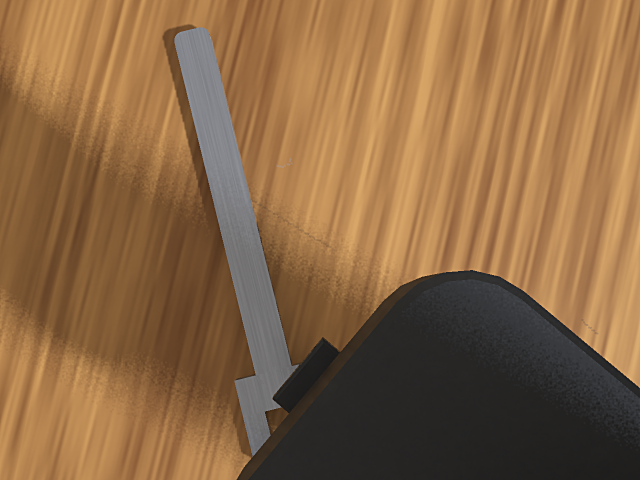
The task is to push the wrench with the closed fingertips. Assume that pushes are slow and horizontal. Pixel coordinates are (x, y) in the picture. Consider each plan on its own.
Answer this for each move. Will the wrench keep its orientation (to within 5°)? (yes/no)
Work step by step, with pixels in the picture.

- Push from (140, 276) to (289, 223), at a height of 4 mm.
Center of mass: (247, 258)
Looking along the push, its line passes 7 mm left of the center of mass.
Pushing on the left turns it clockwise.
Answer: no

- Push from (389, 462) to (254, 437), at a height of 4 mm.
Center of mass: (247, 258)
Looking along the push, its line passes 63 mm left of the center of mass.
Pushing on the left turns it clockwise.
Answer: no
